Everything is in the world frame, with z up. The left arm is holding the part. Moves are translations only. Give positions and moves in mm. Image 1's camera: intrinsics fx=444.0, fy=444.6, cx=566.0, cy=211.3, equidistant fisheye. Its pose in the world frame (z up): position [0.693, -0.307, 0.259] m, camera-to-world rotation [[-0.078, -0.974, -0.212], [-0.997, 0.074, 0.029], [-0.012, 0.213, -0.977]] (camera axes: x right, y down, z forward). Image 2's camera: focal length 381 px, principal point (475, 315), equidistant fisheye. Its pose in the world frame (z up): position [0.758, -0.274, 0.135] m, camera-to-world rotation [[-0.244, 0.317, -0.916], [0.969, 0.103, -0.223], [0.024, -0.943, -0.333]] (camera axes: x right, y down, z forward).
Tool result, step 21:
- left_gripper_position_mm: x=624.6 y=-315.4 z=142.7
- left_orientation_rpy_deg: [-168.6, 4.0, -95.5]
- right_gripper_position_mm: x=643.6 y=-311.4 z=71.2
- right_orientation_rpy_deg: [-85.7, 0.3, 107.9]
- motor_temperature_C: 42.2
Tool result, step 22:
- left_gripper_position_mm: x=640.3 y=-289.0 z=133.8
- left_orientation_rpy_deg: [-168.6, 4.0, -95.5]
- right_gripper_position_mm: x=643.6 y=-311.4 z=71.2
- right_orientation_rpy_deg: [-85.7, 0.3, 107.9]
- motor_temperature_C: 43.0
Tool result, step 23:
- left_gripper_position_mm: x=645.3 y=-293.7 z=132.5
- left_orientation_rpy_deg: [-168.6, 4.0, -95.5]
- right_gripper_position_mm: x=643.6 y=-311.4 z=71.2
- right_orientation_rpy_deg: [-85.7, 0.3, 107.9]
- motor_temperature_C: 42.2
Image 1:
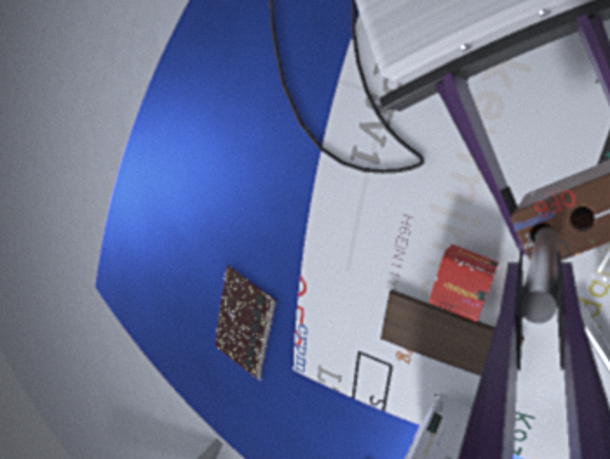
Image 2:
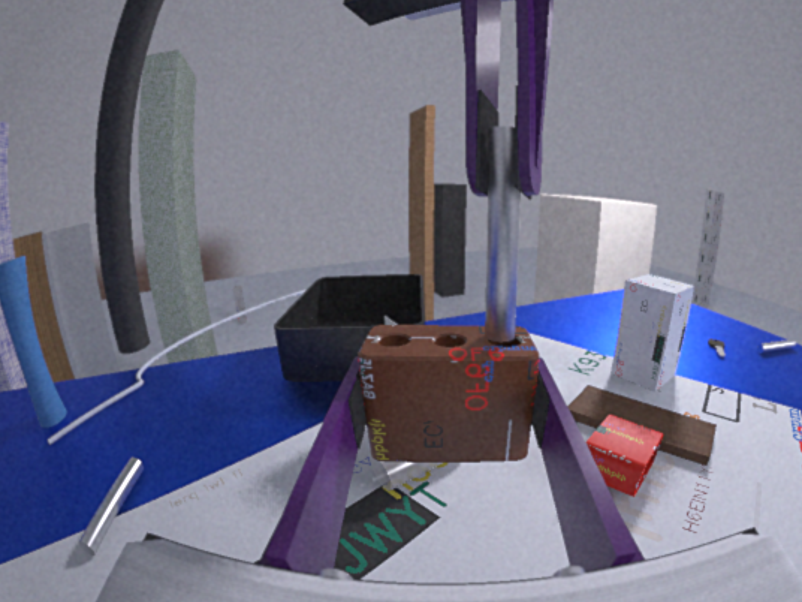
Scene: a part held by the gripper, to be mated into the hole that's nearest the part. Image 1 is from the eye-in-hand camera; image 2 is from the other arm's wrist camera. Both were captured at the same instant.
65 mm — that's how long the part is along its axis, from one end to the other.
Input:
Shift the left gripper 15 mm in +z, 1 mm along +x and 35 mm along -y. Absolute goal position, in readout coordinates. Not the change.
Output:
x=646.3 y=-328.7 z=147.5

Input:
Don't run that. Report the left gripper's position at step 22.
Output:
x=640.3 y=-289.0 z=133.8

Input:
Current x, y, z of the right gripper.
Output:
x=643.6 y=-311.4 z=71.2

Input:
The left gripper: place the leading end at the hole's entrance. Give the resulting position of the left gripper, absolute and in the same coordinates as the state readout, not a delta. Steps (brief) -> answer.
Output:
Now at x=645.3 y=-293.7 z=132.5
Move by x=2.2 y=2.2 z=-0.2
x: 645.3 + 2.2 = 647.5
y: -293.7 + 2.2 = -291.5
z: 132.5 - 0.2 = 132.3
So: x=647.5 y=-291.5 z=132.3
